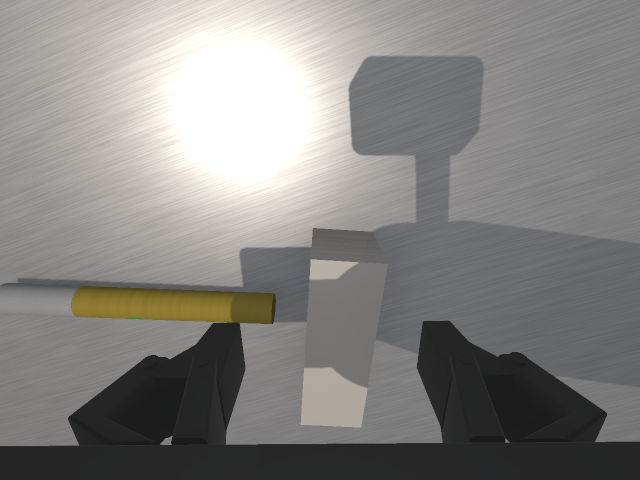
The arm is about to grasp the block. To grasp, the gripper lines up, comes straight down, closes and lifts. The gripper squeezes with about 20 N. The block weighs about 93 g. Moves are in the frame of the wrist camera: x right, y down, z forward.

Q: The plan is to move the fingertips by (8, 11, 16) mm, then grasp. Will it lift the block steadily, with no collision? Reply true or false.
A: false

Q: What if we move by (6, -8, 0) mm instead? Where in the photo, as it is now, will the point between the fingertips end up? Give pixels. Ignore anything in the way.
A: (346, 323)

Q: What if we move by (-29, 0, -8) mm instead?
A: (247, 354)

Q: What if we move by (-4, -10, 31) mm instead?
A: (319, 302)
